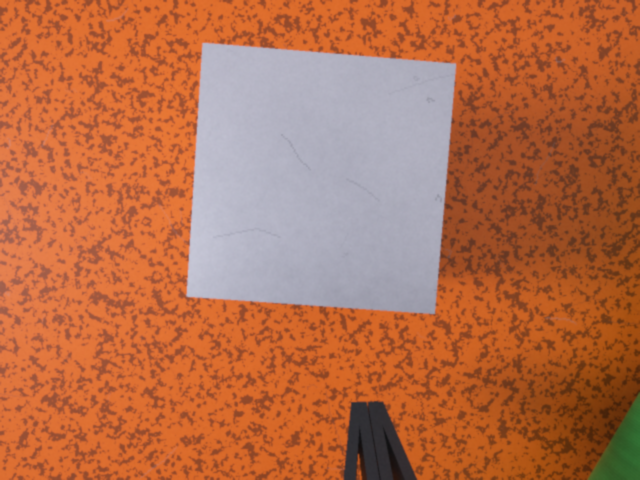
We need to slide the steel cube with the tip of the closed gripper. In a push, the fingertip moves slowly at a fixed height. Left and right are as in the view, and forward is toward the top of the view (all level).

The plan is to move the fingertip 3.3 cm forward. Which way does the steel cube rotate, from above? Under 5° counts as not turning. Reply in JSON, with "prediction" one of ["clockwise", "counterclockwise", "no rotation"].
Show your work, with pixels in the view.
The push goes from (366, 413) to (364, 245).
In the view, it goes mostly up.
The center of mass is at (318, 190).
The push's line passes right of the center of mass.
Pushing up, right of the center of mass, turns it counterclockwise.
Answer: {"prediction": "counterclockwise"}
